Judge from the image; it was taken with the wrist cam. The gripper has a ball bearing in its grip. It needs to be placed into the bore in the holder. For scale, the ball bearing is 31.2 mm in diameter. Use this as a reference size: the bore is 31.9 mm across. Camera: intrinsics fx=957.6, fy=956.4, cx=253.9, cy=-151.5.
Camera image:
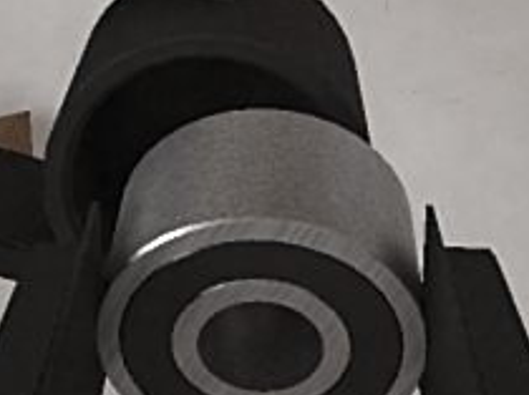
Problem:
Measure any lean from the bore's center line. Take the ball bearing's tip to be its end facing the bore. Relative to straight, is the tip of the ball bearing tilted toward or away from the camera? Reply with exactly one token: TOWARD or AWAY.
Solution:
TOWARD
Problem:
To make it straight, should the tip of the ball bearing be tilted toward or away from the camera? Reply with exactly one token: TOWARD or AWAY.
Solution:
AWAY
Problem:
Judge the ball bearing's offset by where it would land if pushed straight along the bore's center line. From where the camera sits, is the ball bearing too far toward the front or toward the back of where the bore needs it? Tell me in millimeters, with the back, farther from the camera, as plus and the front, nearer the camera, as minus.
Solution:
-0.7 mm
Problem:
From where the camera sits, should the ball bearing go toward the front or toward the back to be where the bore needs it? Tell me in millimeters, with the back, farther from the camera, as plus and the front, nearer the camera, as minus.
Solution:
+0.7 mm
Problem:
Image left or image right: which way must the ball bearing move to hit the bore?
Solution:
Image left
